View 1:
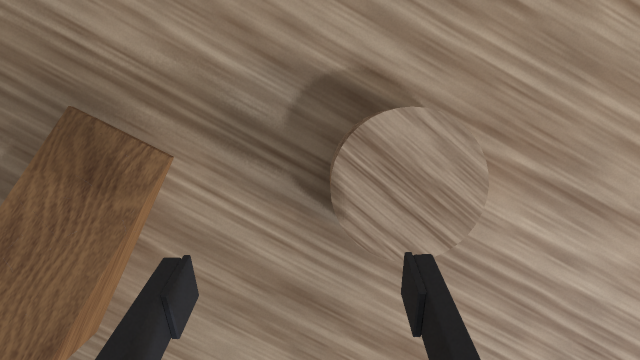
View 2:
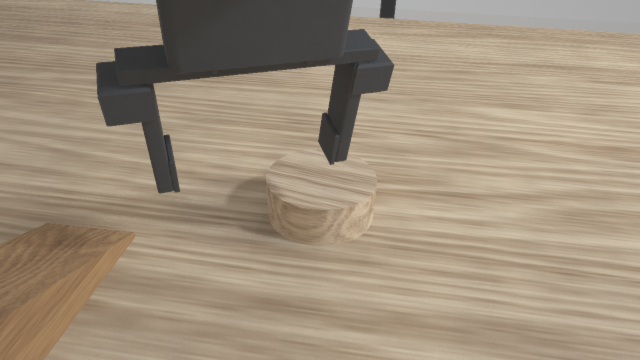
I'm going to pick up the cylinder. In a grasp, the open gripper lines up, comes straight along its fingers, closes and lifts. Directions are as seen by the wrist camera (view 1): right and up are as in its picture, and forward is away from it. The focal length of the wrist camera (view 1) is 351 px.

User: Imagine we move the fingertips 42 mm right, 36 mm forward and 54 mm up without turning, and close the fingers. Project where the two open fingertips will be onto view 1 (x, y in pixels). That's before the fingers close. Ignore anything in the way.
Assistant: (319, 129) and (478, 126)

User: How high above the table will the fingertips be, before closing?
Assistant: 9 mm

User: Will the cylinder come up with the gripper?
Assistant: Yes
